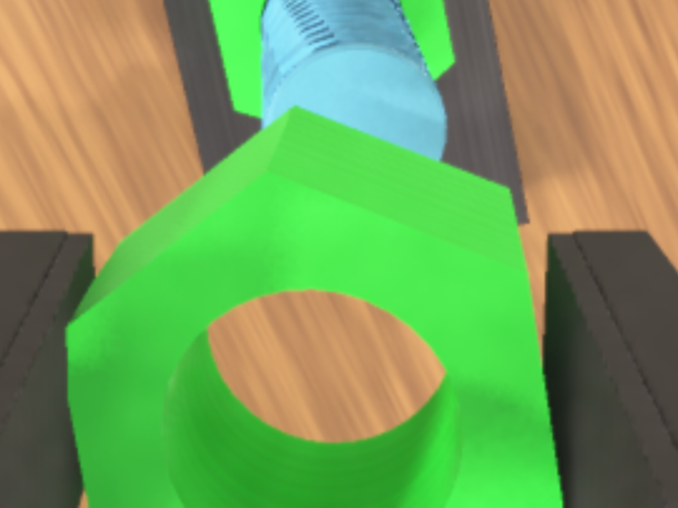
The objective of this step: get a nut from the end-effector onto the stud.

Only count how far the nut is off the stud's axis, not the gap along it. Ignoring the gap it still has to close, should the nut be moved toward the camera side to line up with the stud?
Yes

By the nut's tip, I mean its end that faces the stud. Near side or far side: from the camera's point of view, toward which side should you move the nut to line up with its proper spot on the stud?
Near side

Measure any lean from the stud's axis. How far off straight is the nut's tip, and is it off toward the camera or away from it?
5°, away from the camera

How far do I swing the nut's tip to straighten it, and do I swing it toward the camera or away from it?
5°, toward the camera

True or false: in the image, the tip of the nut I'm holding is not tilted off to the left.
True

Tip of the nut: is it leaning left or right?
Right.

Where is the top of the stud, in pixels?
(356, 133)

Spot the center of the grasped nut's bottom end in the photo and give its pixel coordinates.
(330, 323)

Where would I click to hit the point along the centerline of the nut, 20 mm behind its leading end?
(311, 433)

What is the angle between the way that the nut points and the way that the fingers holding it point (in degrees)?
6°

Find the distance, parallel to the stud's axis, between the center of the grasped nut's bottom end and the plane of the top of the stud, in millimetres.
33.6 mm

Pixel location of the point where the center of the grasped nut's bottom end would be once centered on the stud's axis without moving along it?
(383, 254)

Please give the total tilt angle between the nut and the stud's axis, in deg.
9°
